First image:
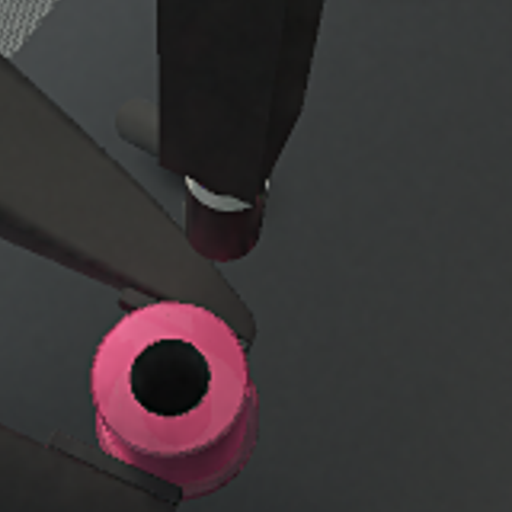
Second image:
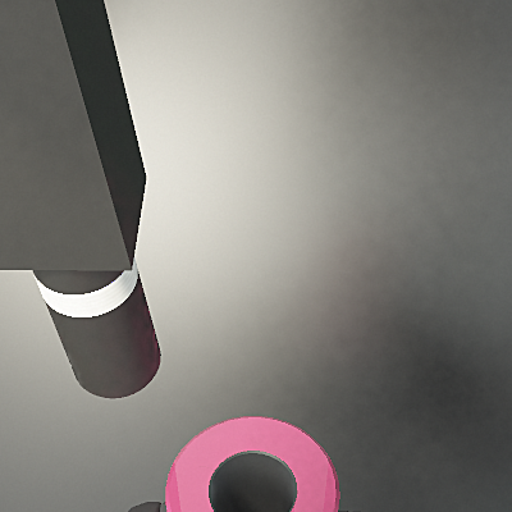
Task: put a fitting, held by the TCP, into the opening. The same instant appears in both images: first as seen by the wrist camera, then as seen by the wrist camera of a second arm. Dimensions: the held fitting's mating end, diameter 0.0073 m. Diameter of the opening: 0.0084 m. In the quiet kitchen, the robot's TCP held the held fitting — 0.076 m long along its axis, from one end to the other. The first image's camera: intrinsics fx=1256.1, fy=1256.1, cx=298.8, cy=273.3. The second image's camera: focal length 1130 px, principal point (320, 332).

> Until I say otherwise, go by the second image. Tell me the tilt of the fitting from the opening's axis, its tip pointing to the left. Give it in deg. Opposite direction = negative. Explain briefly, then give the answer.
Tip at (118, 362)
30 mm back along its center line: (28, 99)
If it were straight, that would be at (67, 106)
The difference has a component of 38.8 px to the left
At about 16.5 px/mm, that's 38.8 / 16.5 = 2.4 mm
Its back end leans asin(2.4 / 30) = 5° that way, so its tip points to the right
Answer: -5
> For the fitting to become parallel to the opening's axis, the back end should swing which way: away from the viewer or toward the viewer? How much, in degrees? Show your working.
If it were straight, the fitting would be seen about 33° from end-on
It's seen about 35° from end-on
Its back end leans 35 - 33 = 2° away from the viewer, so its tip points toward the viewer
Answer: Toward, 2 deg
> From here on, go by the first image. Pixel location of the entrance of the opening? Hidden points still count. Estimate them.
(170, 377)
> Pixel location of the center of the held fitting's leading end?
(222, 227)
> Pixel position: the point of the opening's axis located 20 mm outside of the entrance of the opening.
(159, 328)
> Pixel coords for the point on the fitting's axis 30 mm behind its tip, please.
(239, 61)
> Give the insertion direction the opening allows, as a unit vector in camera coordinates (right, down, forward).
[-0.05, 0.31, 0.95]
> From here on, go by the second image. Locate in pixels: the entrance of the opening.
(252, 490)
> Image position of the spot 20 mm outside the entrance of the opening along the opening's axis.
(251, 386)
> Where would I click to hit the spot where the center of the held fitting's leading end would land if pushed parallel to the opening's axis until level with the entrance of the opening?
(139, 472)
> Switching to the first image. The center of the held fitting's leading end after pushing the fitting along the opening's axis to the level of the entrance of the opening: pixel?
(224, 291)
